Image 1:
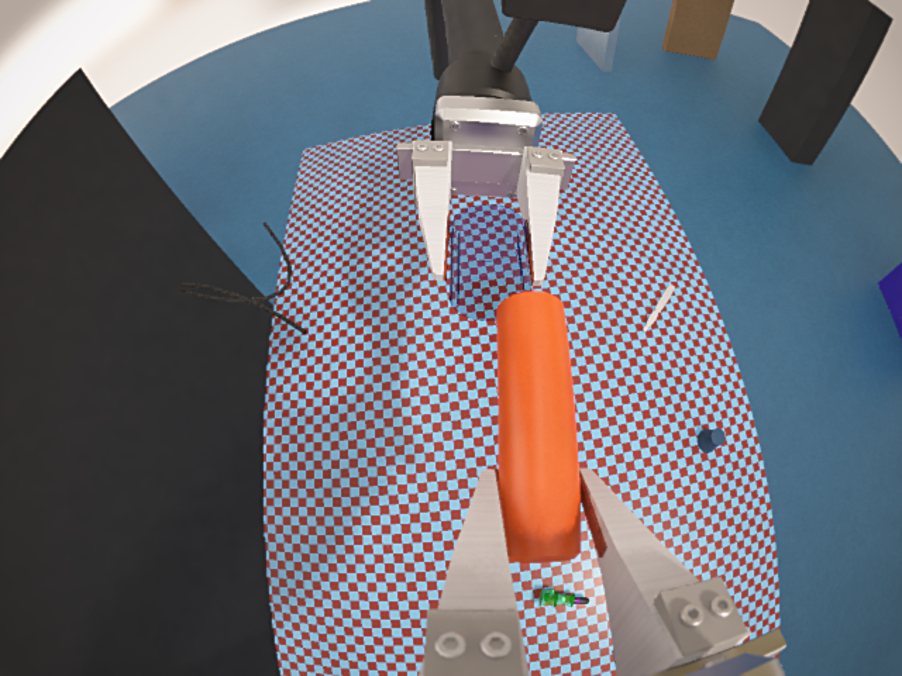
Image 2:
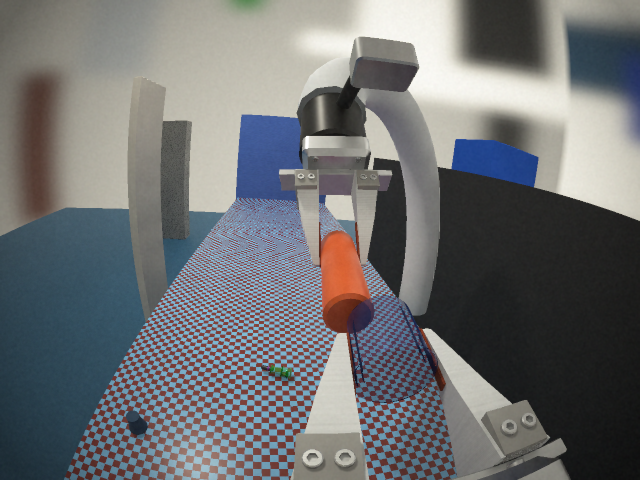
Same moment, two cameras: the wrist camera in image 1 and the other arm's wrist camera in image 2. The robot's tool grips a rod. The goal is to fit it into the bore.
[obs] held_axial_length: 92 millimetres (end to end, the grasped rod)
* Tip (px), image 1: (529, 306)
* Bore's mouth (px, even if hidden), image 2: (379, 322)
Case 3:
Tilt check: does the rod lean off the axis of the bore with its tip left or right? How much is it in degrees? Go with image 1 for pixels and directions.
1.0° right
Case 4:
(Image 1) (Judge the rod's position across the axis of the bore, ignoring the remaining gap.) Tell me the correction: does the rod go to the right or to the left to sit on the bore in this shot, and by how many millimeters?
To the left, 15 millimeters
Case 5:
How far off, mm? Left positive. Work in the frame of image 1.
-15 mm
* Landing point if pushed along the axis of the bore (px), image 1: (529, 299)
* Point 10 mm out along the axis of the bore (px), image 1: (492, 322)
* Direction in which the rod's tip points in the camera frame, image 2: [0.01, 0.37, -0.93]
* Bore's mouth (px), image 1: (491, 300)
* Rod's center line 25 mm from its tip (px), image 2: (344, 290)
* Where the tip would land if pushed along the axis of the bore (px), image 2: (349, 321)
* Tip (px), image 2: (349, 317)
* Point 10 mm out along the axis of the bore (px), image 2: (375, 310)
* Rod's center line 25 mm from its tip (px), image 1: (534, 366)
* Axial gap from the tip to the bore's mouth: 3 mm
